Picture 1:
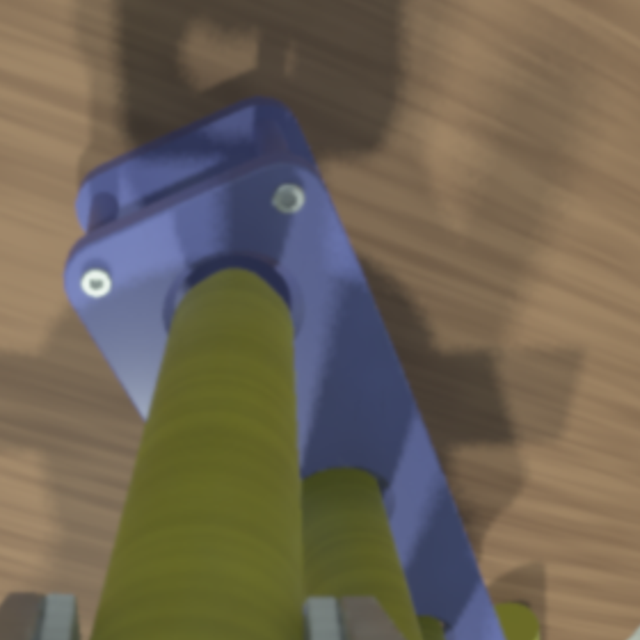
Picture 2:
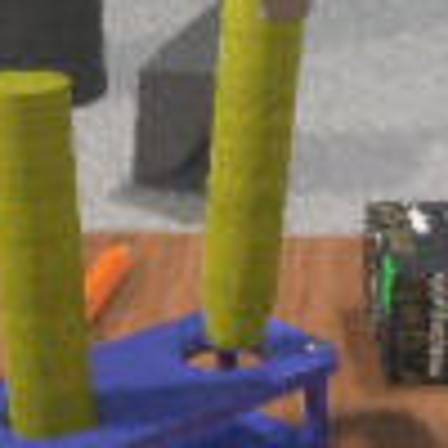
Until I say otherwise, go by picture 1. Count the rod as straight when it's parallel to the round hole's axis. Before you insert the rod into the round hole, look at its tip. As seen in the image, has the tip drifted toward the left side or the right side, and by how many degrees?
The right side, 5.5 degrees

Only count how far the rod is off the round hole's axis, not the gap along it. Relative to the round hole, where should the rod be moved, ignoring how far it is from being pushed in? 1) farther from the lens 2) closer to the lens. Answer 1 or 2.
1

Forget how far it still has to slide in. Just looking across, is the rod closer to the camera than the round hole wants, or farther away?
closer

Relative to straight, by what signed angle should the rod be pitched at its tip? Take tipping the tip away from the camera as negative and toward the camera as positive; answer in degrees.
+9.5°

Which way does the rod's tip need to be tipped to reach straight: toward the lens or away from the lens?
Toward the lens, by 9.5°.
